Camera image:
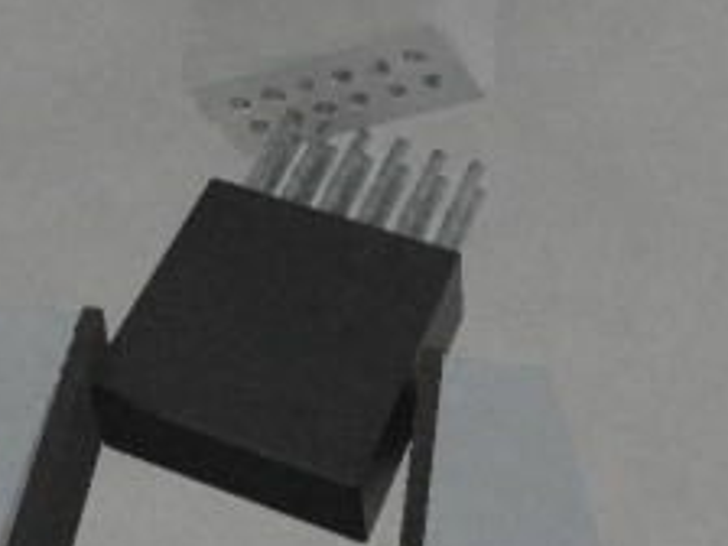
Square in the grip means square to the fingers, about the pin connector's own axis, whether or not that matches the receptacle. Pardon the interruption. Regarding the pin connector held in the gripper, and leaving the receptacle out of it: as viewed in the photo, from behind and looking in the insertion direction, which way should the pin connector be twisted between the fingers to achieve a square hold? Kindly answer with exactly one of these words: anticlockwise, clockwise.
clockwise

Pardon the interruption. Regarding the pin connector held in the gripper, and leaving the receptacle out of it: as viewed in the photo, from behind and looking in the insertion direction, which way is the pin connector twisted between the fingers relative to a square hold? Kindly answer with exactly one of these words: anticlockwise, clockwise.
anticlockwise

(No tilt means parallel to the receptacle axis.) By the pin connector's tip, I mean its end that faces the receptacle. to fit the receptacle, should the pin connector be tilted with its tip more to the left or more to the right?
left

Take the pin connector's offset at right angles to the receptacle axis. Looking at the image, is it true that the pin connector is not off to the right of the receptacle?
No

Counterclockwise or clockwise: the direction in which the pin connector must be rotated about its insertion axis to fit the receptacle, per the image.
counterclockwise

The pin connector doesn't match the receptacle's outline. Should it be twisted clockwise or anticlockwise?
anticlockwise

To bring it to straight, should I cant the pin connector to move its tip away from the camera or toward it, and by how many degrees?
Tip toward the camera, 2°

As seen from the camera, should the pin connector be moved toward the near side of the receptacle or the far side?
near

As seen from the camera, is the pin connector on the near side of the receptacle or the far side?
far
